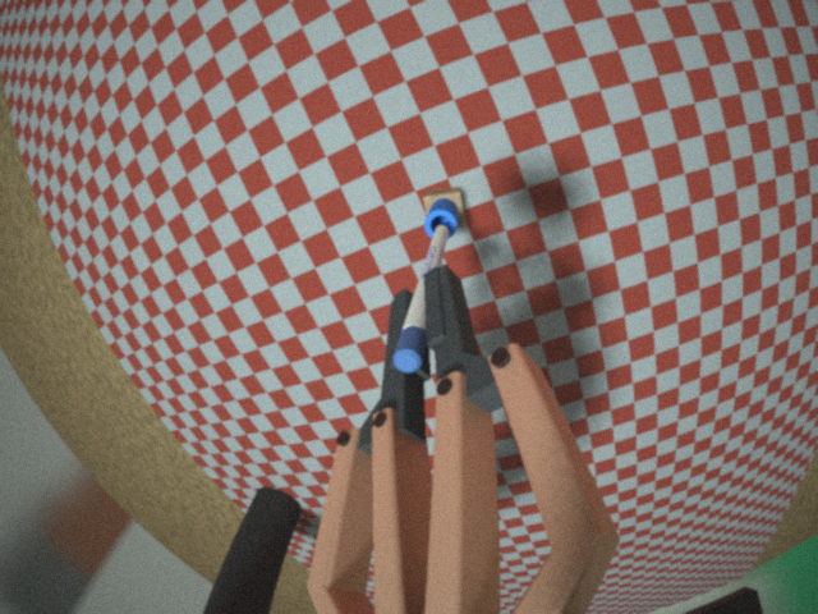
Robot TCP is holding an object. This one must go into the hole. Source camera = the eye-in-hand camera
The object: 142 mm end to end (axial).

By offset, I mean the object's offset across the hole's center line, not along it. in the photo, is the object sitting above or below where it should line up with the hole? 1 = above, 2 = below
1
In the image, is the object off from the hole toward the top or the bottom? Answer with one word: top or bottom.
top
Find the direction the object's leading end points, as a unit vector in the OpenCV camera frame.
[0.15, -0.45, 0.88]
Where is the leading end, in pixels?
[443, 224]
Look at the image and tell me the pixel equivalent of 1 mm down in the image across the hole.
1.6
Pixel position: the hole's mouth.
[440, 225]
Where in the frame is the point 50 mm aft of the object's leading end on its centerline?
[436, 250]
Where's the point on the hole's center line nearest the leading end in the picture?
[440, 226]
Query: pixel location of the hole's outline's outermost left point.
[430, 225]
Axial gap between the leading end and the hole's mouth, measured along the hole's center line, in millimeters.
Unclear when looking along the axis: roughly 0 to 21 mm. A side view would help.
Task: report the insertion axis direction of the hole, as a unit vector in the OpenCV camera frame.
[0.14, -0.45, 0.88]
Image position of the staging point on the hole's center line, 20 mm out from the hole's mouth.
[437, 234]
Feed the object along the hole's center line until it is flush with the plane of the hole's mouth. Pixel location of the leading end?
[444, 223]
